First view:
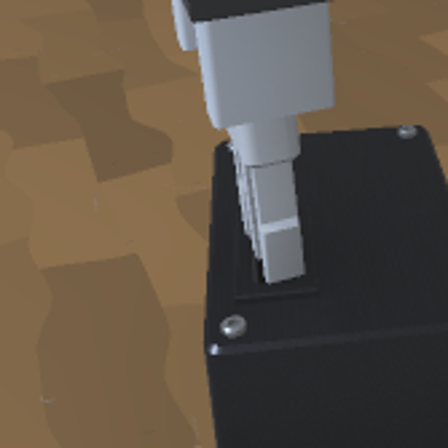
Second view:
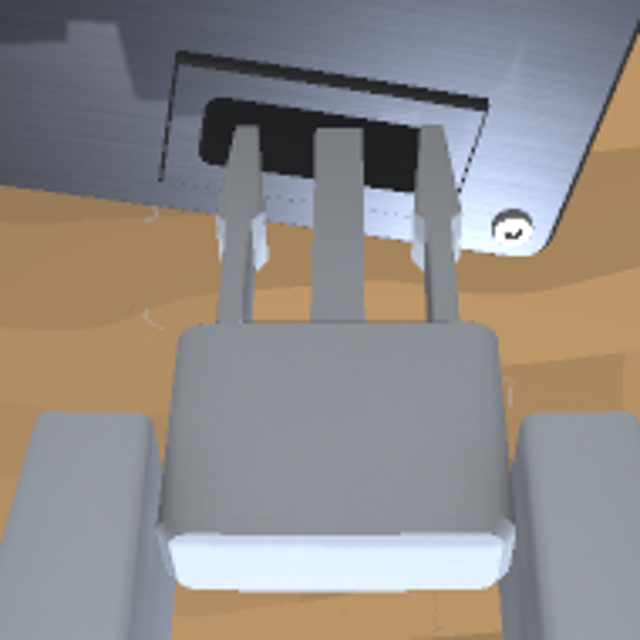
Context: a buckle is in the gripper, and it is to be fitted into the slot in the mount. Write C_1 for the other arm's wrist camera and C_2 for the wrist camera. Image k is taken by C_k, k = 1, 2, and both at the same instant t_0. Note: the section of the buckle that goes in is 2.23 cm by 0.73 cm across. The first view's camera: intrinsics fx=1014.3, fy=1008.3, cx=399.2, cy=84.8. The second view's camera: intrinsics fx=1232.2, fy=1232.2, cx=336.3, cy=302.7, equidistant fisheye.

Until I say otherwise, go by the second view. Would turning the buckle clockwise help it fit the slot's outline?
Yes.
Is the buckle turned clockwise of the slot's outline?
No.
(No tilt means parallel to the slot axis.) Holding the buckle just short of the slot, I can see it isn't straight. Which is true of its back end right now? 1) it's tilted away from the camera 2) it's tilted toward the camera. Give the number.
1
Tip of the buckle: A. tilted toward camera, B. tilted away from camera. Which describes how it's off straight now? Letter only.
A
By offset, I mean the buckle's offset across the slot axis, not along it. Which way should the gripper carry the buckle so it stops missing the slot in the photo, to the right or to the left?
It should carry it to the left.
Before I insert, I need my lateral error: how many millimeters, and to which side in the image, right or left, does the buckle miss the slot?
1.9 mm, right
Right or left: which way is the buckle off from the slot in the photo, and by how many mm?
Right, 1.9 mm
